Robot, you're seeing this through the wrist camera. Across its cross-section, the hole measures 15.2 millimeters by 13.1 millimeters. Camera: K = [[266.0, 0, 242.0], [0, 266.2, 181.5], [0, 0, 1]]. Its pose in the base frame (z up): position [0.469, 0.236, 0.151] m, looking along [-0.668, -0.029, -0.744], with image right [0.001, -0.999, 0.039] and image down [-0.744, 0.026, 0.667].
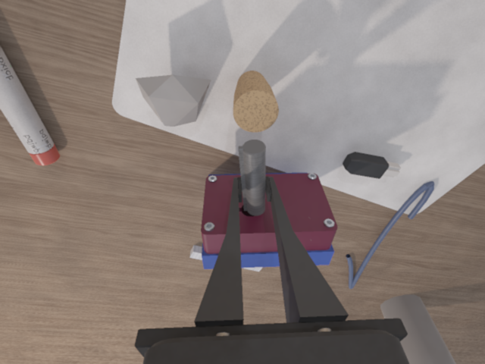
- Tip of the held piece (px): (256, 208)
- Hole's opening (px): (250, 209)
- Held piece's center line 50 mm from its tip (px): (254, 156)
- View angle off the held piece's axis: 36°
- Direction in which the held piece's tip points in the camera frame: [0.06, 0.66, 0.75]
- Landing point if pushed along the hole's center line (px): (256, 209)
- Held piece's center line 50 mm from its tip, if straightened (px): (259, 149)
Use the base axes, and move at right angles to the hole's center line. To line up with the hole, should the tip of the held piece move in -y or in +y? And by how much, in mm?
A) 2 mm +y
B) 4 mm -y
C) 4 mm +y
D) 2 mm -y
C
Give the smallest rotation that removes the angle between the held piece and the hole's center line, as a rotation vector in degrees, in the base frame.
[0, 6, -4]
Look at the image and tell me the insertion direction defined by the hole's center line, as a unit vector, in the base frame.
[-1.00, 0.00, 0.00]
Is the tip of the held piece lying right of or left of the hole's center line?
Right
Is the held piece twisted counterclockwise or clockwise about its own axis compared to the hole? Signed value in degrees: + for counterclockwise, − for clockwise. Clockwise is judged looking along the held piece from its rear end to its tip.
0
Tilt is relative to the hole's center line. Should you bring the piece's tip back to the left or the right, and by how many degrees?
The left, 3°
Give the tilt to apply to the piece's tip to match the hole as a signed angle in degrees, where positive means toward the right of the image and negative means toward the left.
-3°
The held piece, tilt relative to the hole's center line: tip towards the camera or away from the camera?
Away
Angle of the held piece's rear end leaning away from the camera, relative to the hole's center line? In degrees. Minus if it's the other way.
-7
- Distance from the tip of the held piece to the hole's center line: 4 mm
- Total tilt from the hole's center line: 7°
